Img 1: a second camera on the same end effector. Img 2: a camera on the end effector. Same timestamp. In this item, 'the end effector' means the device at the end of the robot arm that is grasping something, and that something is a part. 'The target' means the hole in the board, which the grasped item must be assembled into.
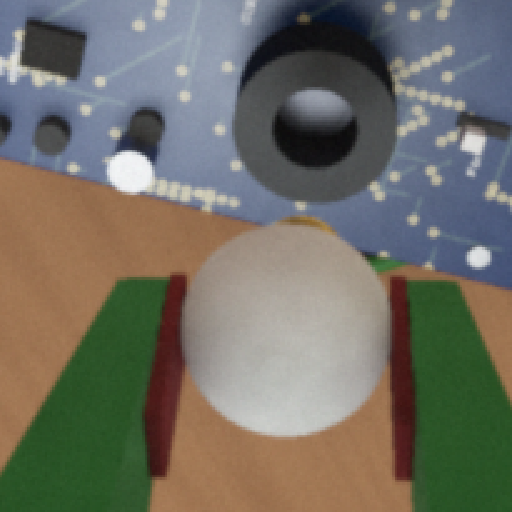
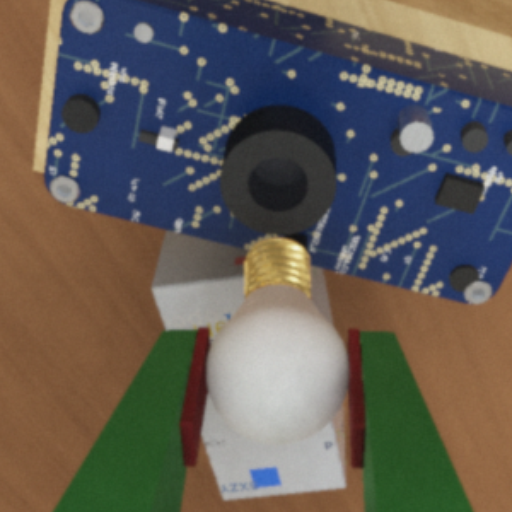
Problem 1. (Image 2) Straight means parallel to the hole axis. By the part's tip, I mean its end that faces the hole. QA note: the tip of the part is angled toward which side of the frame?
Left
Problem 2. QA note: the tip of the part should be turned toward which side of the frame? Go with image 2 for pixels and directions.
Right
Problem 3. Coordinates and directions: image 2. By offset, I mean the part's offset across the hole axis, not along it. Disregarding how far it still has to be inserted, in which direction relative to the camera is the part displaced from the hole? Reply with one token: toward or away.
toward
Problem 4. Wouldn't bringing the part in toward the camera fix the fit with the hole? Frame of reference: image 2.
No
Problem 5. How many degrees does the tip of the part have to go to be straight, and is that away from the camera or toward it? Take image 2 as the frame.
11°, away from the camera
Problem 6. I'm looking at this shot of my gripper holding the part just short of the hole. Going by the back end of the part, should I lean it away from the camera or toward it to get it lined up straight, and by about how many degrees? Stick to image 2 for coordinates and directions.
Toward the camera, 11°
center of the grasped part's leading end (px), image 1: [301, 257]
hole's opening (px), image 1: [315, 130]
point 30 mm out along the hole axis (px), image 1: [310, 222]
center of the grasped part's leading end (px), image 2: [277, 259]
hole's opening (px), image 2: [278, 185]
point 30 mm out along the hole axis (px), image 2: [272, 262]
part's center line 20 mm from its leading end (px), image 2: [277, 343]
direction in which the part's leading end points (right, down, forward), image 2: [-0.01, -0.77, 0.64]
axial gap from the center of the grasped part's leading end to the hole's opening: 34 mm
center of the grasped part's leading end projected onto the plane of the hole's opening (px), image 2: [283, 172]
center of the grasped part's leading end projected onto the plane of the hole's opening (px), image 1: [307, 148]
